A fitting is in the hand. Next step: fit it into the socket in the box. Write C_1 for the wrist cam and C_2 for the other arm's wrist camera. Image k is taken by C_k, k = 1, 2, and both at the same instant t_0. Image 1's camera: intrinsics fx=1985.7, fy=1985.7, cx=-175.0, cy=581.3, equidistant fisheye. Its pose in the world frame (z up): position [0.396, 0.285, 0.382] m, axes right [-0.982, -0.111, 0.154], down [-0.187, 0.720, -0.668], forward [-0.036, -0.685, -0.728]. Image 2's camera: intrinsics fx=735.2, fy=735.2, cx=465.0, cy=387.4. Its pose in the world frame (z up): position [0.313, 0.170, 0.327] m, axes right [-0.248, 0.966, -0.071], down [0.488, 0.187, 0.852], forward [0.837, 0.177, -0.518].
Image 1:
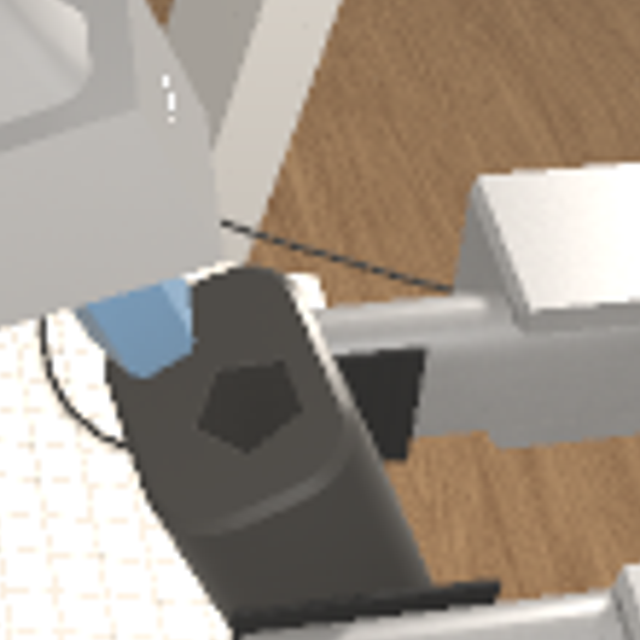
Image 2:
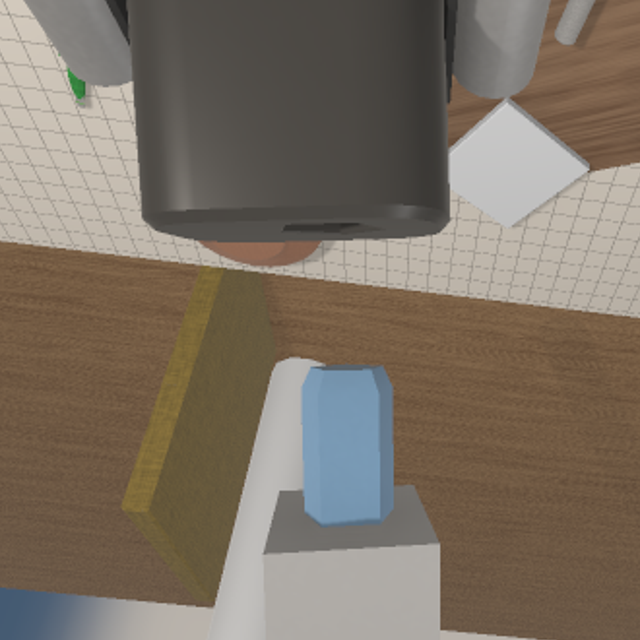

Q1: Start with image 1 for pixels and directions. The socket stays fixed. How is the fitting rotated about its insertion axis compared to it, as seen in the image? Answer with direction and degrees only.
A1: clockwise 11.9 degrees
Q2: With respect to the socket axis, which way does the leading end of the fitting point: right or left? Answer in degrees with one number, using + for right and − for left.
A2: 0.7
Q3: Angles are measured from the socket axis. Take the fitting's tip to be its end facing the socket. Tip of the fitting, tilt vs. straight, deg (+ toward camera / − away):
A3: 1.6°
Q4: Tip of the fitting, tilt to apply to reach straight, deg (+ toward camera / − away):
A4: -1.6°
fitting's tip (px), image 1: (155, 340)
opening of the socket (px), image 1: (248, 403)
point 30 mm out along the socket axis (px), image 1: (113, 162)
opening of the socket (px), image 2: (330, 229)
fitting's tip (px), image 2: (347, 367)
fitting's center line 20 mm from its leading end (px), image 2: (351, 580)
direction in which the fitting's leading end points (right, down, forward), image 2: [0.00, -0.99, -0.12]
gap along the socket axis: 12 mm
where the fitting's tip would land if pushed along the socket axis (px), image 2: (341, 233)
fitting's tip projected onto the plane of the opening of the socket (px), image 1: (205, 425)
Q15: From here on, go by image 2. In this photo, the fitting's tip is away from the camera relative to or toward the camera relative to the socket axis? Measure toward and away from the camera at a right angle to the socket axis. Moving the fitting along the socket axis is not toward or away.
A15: away
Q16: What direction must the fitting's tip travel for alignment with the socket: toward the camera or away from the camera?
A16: toward
